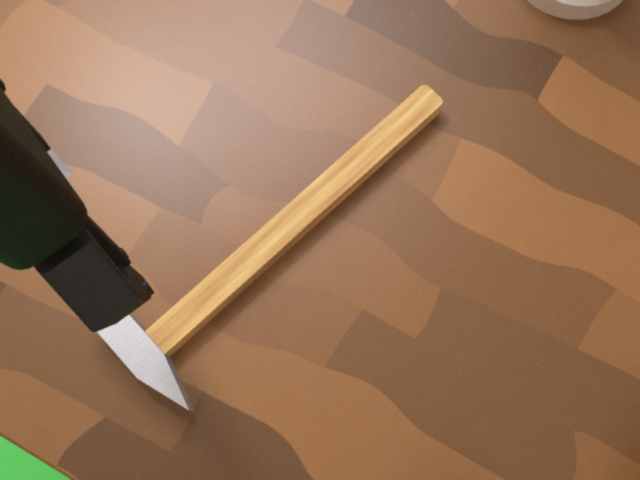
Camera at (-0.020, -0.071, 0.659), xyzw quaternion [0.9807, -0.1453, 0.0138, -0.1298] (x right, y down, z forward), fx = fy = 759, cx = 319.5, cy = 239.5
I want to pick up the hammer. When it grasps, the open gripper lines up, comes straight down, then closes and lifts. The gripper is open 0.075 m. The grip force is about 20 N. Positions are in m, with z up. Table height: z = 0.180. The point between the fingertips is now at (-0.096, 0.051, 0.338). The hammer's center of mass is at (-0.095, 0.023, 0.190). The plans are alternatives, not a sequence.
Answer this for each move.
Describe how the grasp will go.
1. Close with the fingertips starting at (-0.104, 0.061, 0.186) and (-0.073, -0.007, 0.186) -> It's held firmly, and lifts cleanly.
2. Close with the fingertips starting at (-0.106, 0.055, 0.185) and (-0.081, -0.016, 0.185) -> It's held firmly, and lifts cleanly.
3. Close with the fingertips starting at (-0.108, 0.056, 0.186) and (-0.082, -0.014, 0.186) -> It's held firmly, and lifts cleanly.
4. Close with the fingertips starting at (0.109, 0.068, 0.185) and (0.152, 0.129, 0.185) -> The fingers miss it, and close on air.
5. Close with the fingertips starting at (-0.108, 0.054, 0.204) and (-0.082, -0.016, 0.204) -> The fingers miss it, and close on air.
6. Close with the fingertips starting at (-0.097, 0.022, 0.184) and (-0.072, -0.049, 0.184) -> A finger hits the hammer on the way in.
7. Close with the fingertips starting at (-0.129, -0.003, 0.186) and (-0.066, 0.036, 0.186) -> A finger hits the hammer on the way in.
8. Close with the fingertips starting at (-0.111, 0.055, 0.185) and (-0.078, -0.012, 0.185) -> It's held firmly, and lifts cleanly.
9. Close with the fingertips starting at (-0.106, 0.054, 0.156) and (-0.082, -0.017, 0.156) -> A finger hits the table on the way in.
